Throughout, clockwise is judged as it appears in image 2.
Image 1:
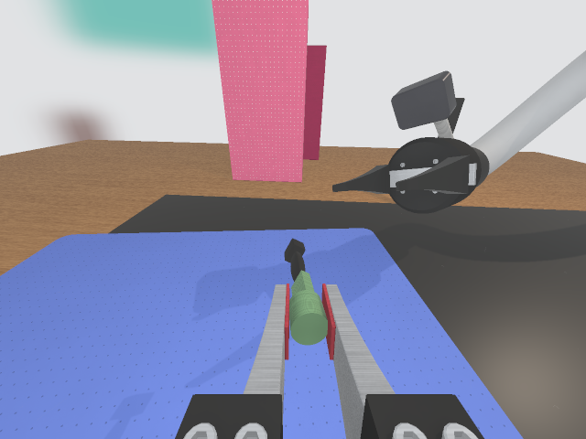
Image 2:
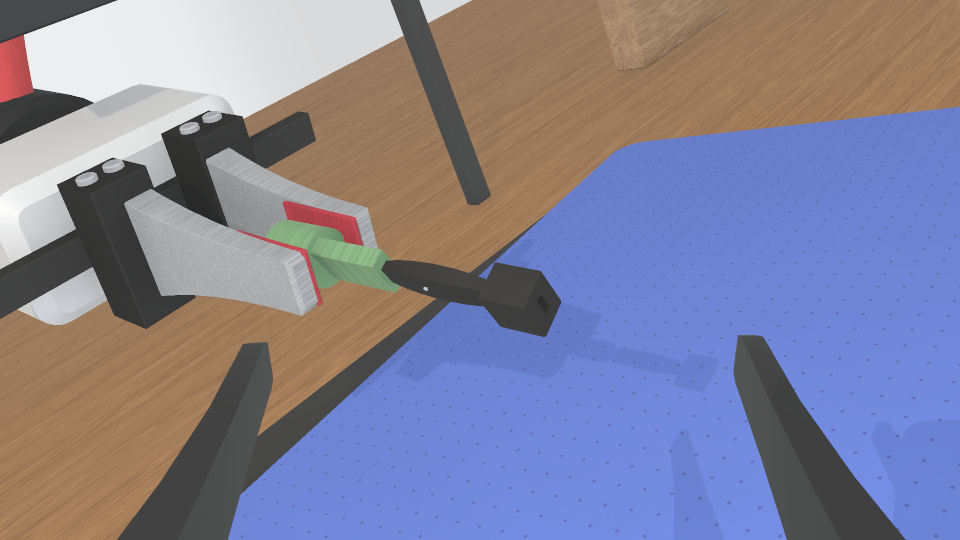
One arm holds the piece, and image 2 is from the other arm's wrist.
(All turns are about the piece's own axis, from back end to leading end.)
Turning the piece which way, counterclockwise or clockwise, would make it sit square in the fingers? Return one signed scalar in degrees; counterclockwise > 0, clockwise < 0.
-28

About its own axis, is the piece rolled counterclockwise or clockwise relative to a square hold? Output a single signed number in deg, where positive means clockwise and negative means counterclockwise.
-28
